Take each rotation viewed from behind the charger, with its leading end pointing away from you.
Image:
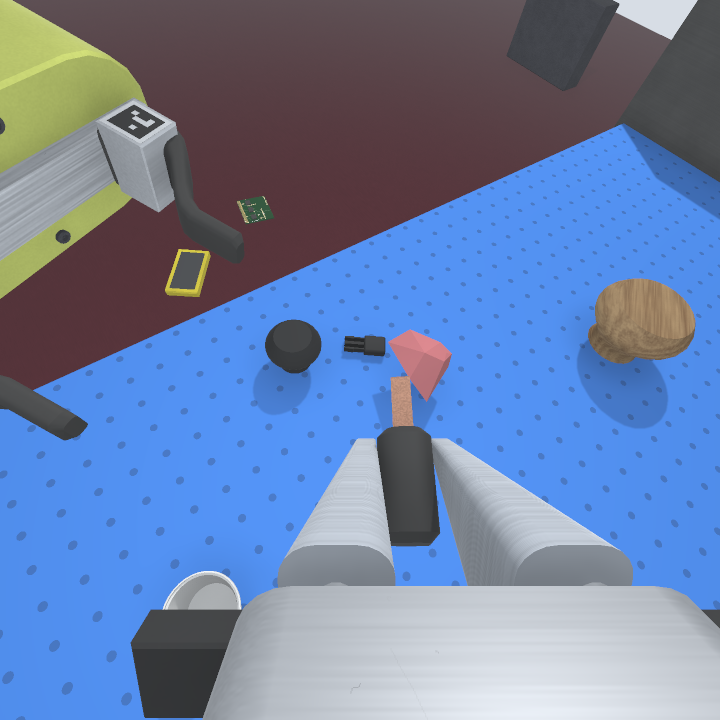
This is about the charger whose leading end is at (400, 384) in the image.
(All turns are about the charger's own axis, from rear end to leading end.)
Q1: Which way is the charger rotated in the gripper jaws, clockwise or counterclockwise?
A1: counterclockwise

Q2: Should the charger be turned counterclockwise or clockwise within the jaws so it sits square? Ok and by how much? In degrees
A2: clockwise, 7°
